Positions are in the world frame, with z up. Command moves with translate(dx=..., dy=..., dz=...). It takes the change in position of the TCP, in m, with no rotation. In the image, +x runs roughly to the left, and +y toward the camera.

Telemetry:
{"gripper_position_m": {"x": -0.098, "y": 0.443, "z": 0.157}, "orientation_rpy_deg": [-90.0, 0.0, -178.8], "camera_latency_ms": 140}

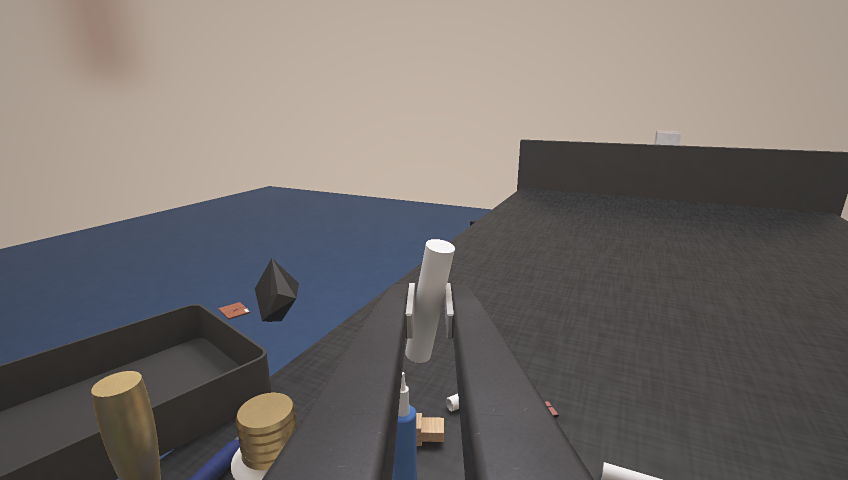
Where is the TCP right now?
{"x": -0.098, "y": 0.443, "z": 0.157}

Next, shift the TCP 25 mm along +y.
translate(dx=0.000, dy=0.025, dz=0.000)

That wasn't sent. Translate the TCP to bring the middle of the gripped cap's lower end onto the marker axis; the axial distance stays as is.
translate(dx=0.008, dy=-0.020, dz=0.000)
